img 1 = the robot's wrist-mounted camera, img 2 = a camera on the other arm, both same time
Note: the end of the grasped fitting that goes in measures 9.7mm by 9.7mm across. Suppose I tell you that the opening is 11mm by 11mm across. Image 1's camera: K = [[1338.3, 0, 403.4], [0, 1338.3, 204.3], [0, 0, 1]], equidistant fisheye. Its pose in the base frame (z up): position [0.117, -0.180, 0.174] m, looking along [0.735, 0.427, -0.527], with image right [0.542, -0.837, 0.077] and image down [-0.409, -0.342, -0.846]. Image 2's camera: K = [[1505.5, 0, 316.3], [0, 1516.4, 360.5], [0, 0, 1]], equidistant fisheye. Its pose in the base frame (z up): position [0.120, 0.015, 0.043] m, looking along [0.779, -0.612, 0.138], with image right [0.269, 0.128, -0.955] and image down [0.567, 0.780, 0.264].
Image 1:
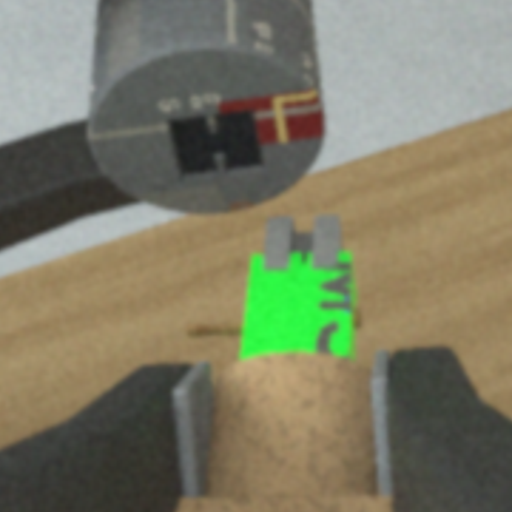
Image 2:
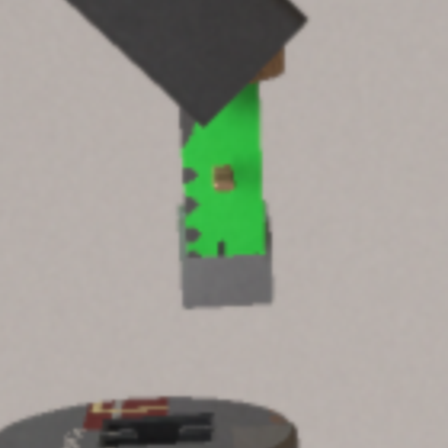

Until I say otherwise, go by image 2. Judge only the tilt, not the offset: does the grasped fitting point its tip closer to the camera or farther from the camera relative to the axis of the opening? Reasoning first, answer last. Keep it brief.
If it were straight, the grasped fitting would be seen about 80° from end-on
It's seen about 73° from end-on
Its back end leans 80 - 73 = 7° closer to the camera, so its tip points farther from the camera
Final answer: farther
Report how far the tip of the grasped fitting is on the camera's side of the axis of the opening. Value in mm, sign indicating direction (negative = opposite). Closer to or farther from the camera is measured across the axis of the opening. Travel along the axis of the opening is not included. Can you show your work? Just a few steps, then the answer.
Image 2: tip at (226, 294), opening at (157, 429)
Image 1: tip at (307, 238), opening at (216, 145)
Let g be the gap along the axis, d the offset away from image 2's camera, and s the offset to the right in image 2
s ≈ 8.2 mm
In image 2 it looks 14.2 mm out along the axis: 0.97 g + 0.25 d - 0.01 s = 14.2
In image 1 it looks 11.9 mm across the axis (right is positive): 0.99 d + 0.14 s = 11.9
Solving: g = 11.9 mm, d = 10.9 mm
Final answer: -10.9
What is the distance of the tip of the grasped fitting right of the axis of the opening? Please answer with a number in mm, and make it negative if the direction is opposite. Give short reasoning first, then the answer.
Tip at (226, 294), opening at (157, 429)
Gap along the axis ≈ 11.9 mm
Pushed straight in, it lands at (232, 400)
Its miss has a component of 76.0 px right
Scale that way ≈ 9.31 px/mm
Offset = 76.0 / 9.31 = 8.2 mm
Final answer: 8.2
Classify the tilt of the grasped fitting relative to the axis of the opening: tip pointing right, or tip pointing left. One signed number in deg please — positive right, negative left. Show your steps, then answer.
Tip at (226, 294)
10 mm back along its center line: (222, 204)
If it were straight, that would be at (222, 202)
The difference has a component of 0.2 px left
At about 9.27 px/mm, that's 0.2 / 9.27 = 0.0 mm
Its back end leans asin(0.0 / 10) = 0° that way
Final answer: 0
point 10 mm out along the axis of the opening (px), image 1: (218, 198)
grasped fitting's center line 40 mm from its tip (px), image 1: (291, 494)
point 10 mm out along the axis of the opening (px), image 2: (151, 334)
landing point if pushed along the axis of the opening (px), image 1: (301, 176)
